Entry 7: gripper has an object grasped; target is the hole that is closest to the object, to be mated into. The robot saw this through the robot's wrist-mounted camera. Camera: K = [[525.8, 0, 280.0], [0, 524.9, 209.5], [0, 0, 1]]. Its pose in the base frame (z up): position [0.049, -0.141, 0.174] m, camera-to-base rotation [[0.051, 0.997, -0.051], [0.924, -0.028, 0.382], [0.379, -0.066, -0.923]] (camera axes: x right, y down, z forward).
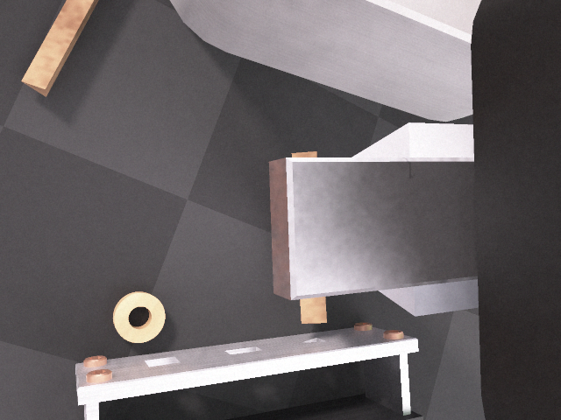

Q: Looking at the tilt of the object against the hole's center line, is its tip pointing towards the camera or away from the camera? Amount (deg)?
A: 0°
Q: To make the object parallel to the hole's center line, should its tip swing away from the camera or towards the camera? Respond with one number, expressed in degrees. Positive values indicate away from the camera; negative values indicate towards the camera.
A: 0
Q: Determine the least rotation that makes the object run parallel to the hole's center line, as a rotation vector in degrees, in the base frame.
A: [0, 0, 0]
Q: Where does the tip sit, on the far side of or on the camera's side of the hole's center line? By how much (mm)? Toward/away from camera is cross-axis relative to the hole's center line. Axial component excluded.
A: 0.0 mm
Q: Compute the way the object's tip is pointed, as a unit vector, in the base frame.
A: [1.00, 0.01, 0.00]
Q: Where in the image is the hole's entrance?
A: [315, 340]
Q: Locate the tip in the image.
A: [314, 322]
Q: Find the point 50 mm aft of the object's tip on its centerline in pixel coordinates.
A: [305, 173]
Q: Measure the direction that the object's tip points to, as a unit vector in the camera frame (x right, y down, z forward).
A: [0.06, 1.00, -0.05]
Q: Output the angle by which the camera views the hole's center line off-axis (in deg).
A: 79°
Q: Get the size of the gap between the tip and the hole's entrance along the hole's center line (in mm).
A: 6.2 mm
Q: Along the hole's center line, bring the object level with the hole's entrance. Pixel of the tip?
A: [315, 340]
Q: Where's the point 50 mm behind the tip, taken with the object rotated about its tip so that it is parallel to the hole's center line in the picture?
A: [306, 173]
